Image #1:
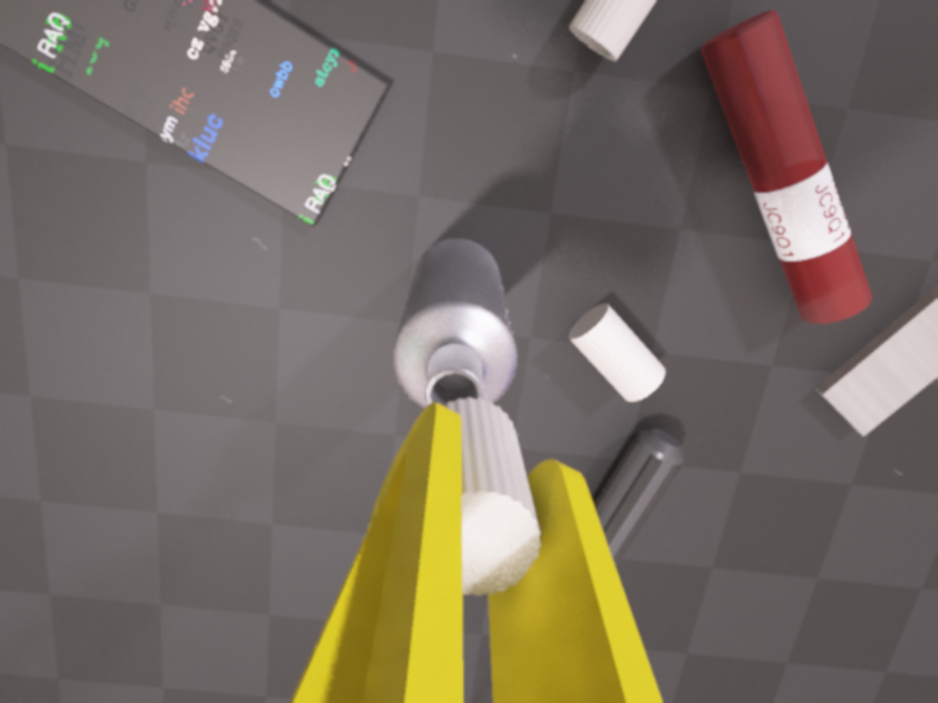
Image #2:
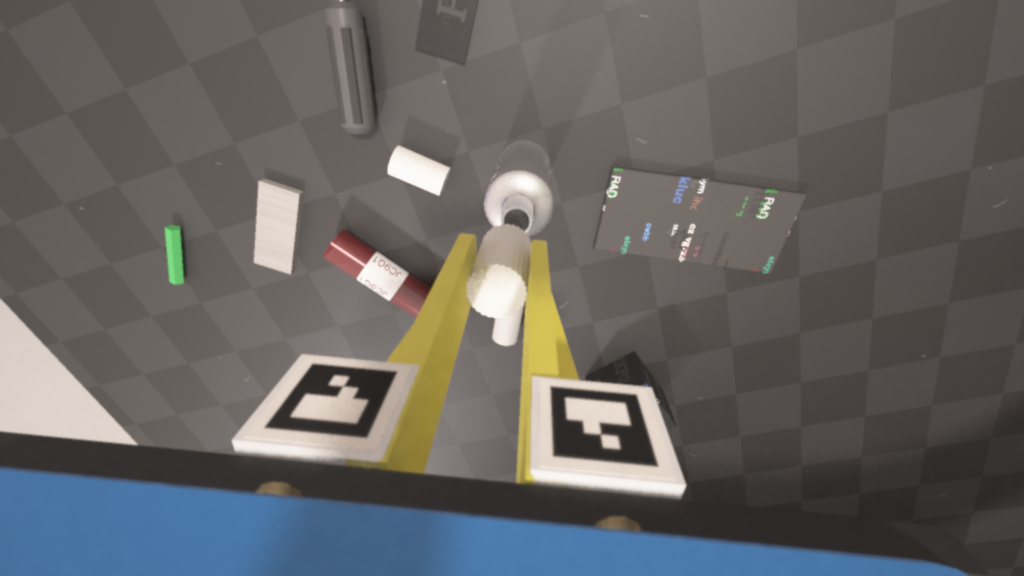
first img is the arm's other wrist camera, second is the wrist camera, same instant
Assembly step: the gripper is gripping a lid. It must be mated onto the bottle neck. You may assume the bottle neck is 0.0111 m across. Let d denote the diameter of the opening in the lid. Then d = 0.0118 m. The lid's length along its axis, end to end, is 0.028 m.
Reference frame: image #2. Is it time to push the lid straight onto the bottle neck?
No. Move the lid 1.8 mm right and 1.9 mm to the near side. Then guide it straight on.
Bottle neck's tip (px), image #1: [454, 395]
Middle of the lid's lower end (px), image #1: [468, 441]
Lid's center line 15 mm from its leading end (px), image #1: [473, 489]
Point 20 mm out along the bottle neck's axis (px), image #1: [453, 445]
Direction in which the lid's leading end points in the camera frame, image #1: [-0.05, -0.34, 0.94]
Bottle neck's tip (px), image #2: [516, 221]
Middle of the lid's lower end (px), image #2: [506, 247]
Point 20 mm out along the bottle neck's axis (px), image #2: [513, 243]
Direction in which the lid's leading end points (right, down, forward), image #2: [0.09, -0.47, 0.88]
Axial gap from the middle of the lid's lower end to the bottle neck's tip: 19.7 mm
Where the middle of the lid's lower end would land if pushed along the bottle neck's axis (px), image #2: [510, 225]
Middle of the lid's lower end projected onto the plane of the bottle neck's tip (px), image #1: [467, 392]
